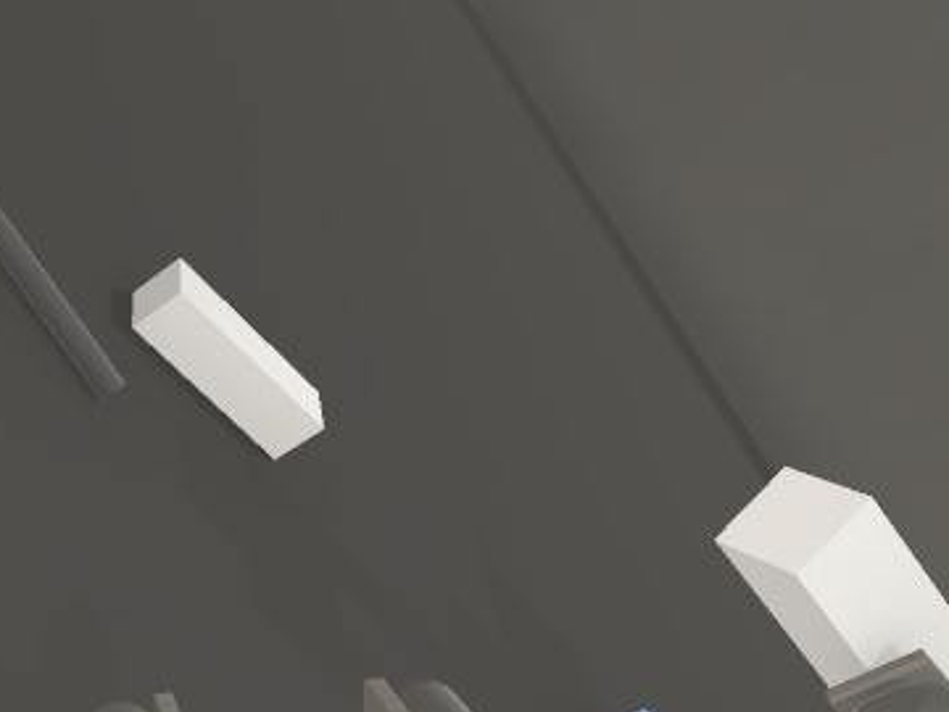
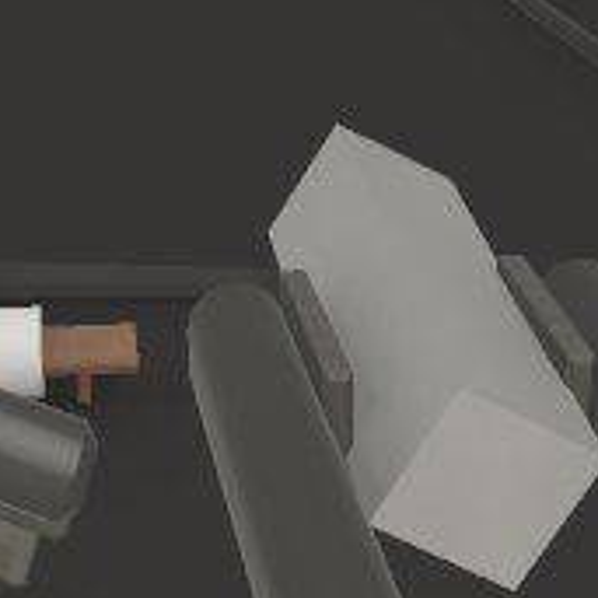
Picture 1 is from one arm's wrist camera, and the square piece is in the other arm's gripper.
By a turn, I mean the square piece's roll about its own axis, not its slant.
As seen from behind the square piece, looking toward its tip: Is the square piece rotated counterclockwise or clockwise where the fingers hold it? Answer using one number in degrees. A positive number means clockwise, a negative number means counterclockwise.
31
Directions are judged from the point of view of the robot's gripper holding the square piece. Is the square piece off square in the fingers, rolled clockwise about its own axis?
yes
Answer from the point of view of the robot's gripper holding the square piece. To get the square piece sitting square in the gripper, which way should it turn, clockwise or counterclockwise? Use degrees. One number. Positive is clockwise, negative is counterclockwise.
-31
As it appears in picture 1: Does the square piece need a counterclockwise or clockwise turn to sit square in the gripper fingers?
clockwise
